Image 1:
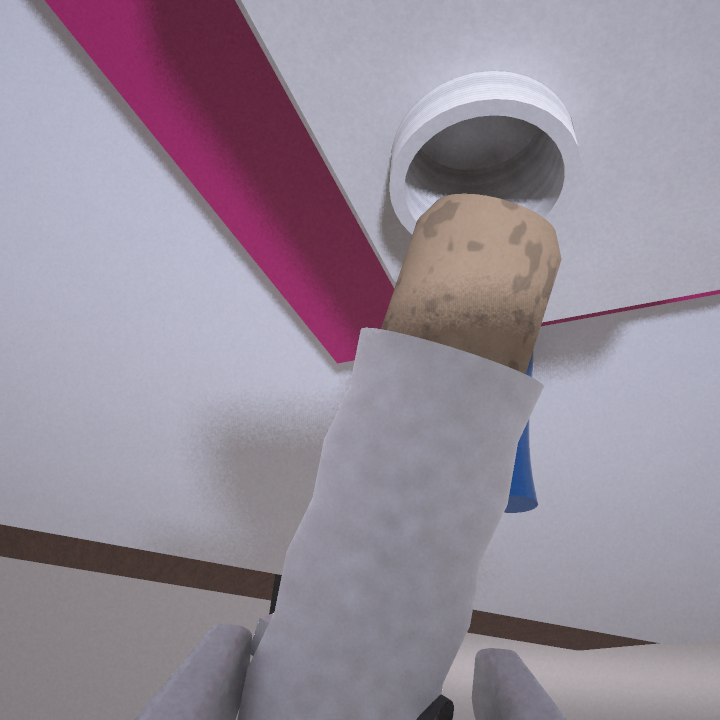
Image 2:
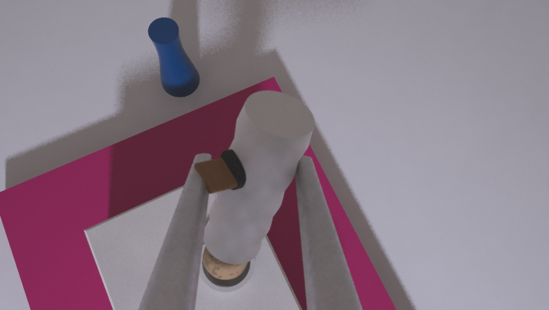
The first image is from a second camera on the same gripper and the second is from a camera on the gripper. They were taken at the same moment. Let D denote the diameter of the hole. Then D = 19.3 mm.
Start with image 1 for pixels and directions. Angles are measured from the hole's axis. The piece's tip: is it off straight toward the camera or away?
Toward, by 26°.
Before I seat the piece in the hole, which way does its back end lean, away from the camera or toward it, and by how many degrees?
Away from the camera, by 26 degrees.
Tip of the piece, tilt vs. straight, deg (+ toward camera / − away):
26°
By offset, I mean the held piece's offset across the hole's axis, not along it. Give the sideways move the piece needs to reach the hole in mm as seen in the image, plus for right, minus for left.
-0.9 mm
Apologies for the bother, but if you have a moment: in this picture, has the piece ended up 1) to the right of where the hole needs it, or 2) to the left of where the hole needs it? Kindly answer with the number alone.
1
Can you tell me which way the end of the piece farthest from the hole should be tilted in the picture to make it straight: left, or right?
Right
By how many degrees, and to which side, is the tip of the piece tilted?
22° to the right
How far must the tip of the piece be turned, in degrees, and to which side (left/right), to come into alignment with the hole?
22 degrees, left
